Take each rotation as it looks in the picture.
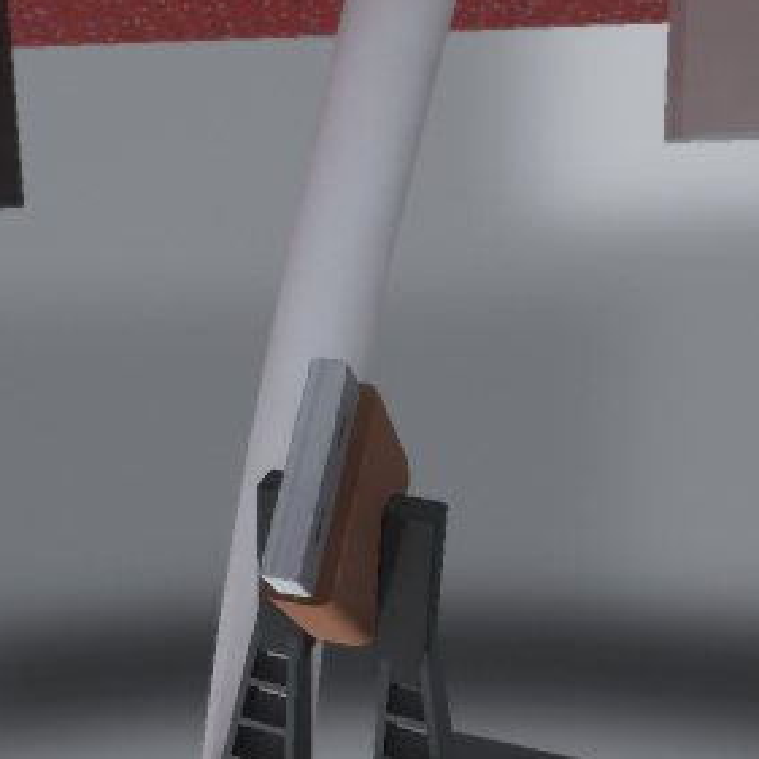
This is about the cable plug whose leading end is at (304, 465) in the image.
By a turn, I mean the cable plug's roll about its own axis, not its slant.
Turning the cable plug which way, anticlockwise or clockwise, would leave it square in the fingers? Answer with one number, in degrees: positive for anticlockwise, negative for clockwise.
-3
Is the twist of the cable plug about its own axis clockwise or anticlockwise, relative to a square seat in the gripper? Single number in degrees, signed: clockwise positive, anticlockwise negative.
-3
